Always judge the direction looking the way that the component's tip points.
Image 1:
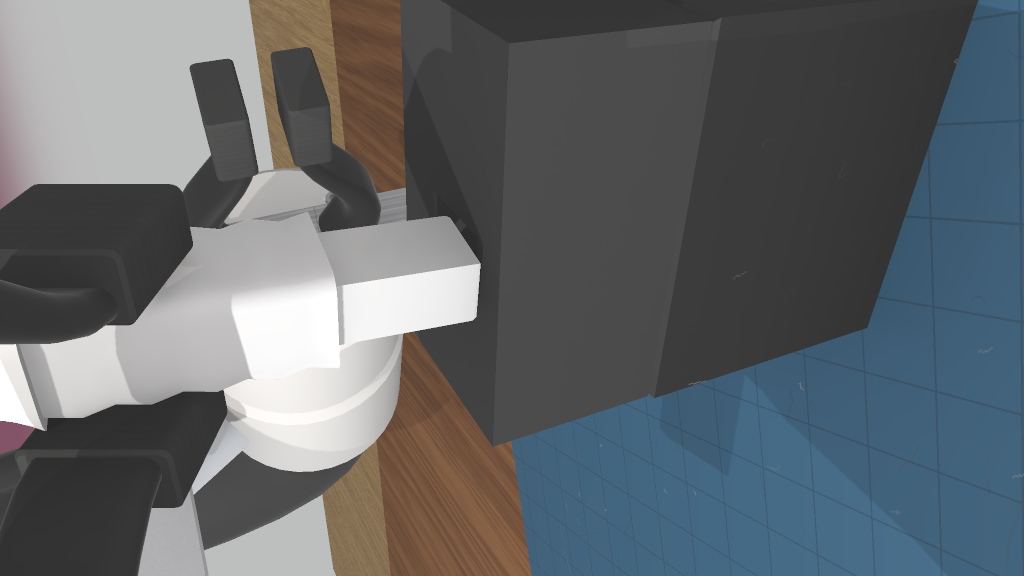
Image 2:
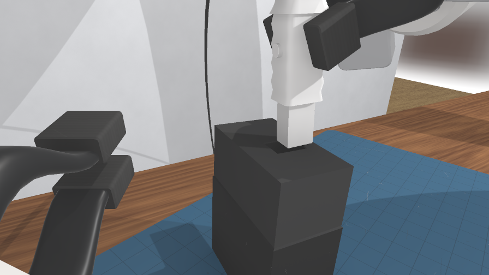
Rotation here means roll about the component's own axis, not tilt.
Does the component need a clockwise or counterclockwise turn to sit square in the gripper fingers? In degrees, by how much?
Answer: Counterclockwise, 8°
